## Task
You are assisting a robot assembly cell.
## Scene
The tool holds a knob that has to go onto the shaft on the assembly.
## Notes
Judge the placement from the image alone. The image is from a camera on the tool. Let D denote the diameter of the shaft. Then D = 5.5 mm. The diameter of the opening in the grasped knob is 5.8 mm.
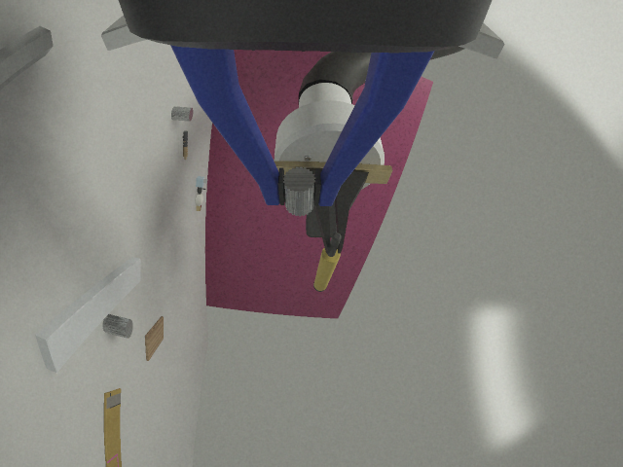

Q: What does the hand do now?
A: Swing the knob's rear end 2° closer to the camera, pivoting on its leading end. Move the knob 22.6 mm right and 1.8 mm closer to the camera. Then guide it straight on.

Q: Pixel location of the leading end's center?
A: (299, 204)

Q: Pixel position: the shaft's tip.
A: (336, 236)

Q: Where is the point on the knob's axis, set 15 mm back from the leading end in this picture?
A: (299, 185)

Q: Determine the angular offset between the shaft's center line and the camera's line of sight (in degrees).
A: 26°

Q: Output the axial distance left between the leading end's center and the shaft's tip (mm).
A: 25.9 mm

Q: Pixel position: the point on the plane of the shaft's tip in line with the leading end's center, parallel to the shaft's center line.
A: (299, 226)

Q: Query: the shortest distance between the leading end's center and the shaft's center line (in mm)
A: 22.7 mm
